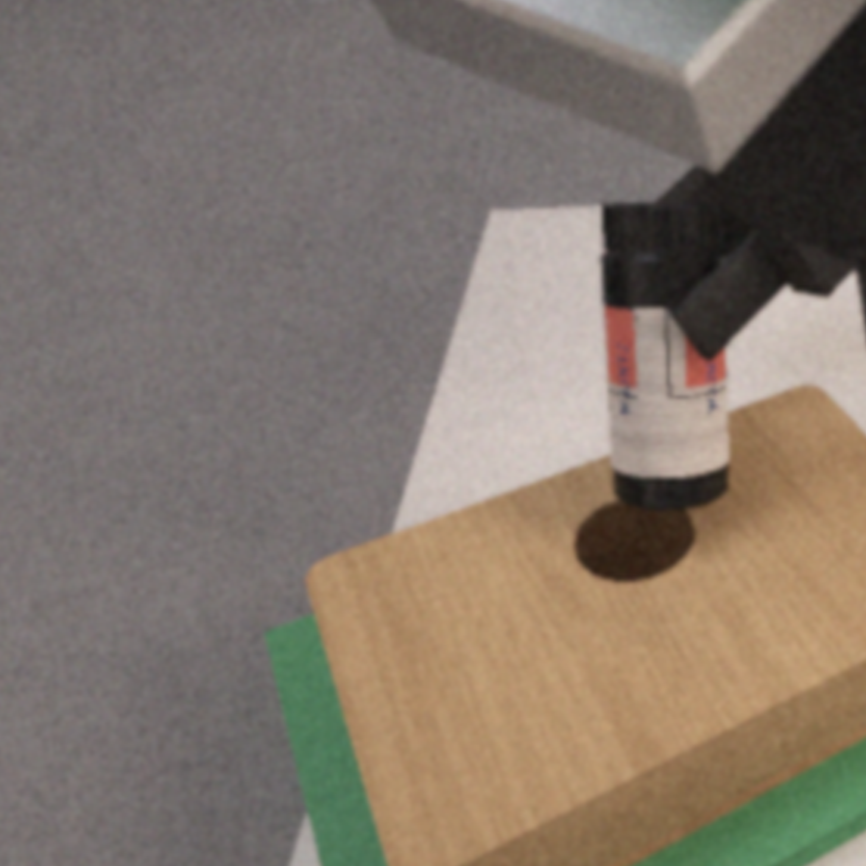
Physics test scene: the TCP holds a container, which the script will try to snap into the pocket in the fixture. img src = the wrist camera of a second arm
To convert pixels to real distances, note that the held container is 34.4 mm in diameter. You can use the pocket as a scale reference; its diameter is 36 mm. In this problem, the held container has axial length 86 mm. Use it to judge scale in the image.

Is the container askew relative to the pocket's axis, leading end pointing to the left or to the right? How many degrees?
Left, 7°

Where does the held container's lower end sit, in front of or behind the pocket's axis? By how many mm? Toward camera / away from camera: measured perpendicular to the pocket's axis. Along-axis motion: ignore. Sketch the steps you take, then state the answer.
Leading end at (671, 494), pocket at (635, 536)
Gap along the axis ≈ 8.4 mm
Pushed straight in, it lands at (674, 514)
Its miss has a component of 15.1 px away from the viewer
Scale that way ≈ 2.32 px/mm
Offset = 15.1 / 2.32 = 6.5 mm
Answer: Behind, 6.5 mm

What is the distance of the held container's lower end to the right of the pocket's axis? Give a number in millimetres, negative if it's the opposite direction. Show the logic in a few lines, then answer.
Leading end at (671, 494), pocket at (635, 536)
Gap along the axis ≈ 8.4 mm
Pushed straight in, it lands at (674, 514)
Its miss has a component of 43.1 px to the right
Scale that way ≈ 3.38 px/mm
Offset = 43.1 / 3.38 = 12.8 mm
Answer: +12.8

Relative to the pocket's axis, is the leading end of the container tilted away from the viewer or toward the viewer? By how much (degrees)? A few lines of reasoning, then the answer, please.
If it were straight, the container would be seen about 47° from end-on
It's seen about 72° from end-on
Its top leans 72 - 47 = 25° away from the viewer, so its leading end points toward the viewer
Answer: Toward, 25°
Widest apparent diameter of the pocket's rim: 123 px
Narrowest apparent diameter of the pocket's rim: 85 px
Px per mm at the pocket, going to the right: 3.4
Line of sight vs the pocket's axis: 45°
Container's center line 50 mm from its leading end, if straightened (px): (651, 361)
